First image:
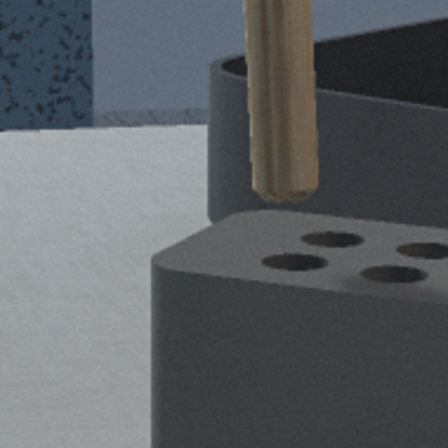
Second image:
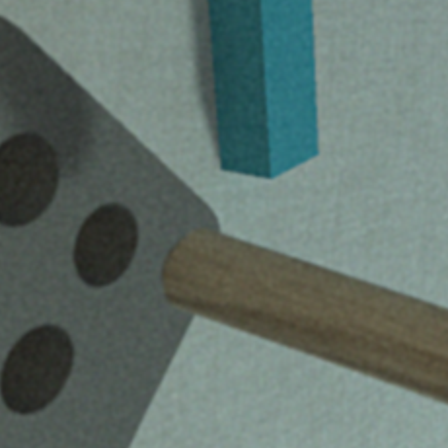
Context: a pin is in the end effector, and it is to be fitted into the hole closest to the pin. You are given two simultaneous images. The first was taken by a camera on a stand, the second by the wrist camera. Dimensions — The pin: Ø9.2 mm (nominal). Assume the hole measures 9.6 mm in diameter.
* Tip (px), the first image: (286, 199)
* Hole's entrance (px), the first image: (295, 262)
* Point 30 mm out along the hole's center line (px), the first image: (300, 48)
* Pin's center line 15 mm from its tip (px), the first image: (281, 91)
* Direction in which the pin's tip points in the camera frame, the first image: [0.05, 0.97, 0.24]
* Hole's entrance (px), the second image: (107, 244)
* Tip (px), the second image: (180, 263)
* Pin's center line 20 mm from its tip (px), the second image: (337, 317)
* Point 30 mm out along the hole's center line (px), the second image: (338, 296)
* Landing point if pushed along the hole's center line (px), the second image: (115, 249)
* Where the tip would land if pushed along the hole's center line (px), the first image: (285, 261)

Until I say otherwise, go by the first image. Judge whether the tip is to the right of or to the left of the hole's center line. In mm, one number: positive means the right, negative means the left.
-1.4

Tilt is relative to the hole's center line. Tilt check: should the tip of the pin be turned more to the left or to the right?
left

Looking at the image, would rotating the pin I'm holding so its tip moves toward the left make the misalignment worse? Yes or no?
No

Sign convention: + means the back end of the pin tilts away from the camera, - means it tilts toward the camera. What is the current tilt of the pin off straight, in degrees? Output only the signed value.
+6

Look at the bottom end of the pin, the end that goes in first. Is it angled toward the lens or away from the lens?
toward
